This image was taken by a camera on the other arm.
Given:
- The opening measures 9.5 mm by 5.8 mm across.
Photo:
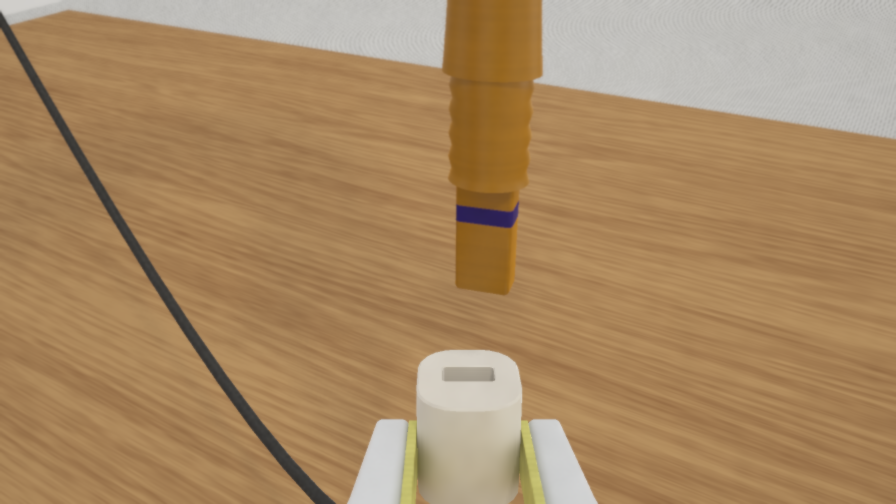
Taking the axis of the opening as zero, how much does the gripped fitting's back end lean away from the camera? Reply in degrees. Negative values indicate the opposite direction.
-9

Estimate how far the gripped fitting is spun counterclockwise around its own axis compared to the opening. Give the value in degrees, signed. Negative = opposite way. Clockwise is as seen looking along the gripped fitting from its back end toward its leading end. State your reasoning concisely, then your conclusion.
Across its leading end, its midline runs from [459, 280] to [510, 288]
Matched to the opening, that would run from [458, 284] to [511, 284]
So it's rolled about 17° clockwise
=> -17

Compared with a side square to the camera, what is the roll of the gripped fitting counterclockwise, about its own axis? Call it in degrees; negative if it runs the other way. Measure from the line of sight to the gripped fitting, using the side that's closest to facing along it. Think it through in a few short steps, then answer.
Across its leading end, its midline runs from [459, 280] to [510, 288]
Square to the camera, that would run from [458, 283] to [511, 285]
So it's rolled about 13° clockwise
=> -13

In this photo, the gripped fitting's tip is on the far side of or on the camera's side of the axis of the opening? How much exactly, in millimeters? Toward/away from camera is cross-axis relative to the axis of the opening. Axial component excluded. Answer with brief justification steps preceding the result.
Leading end at [484, 284], opening at [468, 373]
Gap along the axis ≈ 19.4 mm
Pushed straight in, it lands at [483, 386]
Its miss has a component of 12.5 px towards the camera
Scale that way ≈ 2.69 px/mm
Offset = 12.5 / 2.69 = 4.6 mm
=> camera's side, 4.6 mm
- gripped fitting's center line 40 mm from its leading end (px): [492, 43]
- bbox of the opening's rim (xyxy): [442, 365, 495, 381]
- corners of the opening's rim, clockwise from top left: [442, 365], [493, 365], [495, 381], [442, 381]
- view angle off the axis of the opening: 62°
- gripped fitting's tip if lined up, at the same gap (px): [469, 274]
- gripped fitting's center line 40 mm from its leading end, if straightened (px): [489, 38]
